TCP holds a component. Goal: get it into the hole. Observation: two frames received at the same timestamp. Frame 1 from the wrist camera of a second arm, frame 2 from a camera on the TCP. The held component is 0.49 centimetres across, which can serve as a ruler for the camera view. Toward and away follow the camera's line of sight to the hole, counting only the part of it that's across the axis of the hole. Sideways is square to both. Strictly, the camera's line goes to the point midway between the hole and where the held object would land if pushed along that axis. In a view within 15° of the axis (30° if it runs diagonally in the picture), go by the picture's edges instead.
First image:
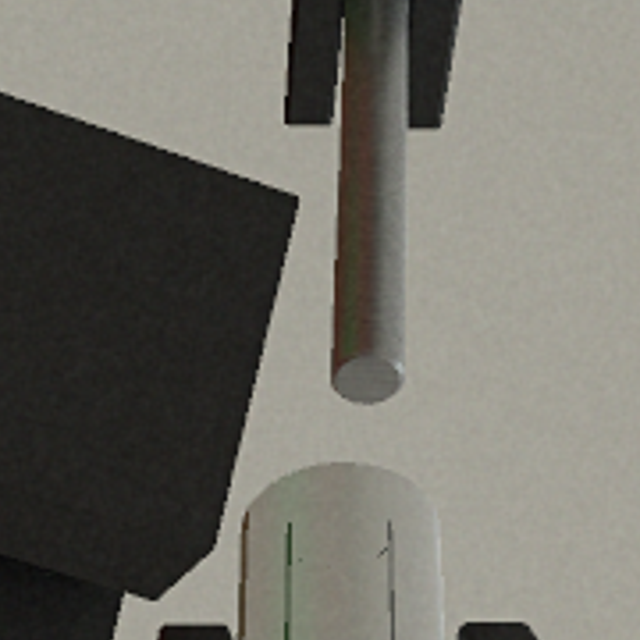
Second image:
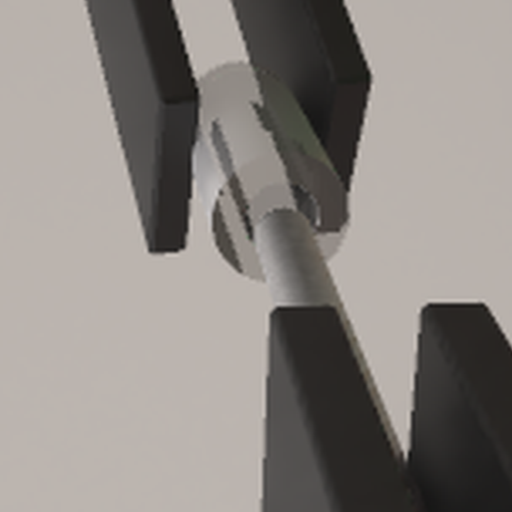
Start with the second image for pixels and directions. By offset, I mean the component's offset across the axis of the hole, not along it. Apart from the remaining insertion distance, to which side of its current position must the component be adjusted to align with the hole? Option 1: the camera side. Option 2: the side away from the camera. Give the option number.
2
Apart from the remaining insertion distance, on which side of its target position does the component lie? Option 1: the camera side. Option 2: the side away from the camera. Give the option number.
1
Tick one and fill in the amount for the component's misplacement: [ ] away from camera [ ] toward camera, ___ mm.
Toward camera, 3 mm
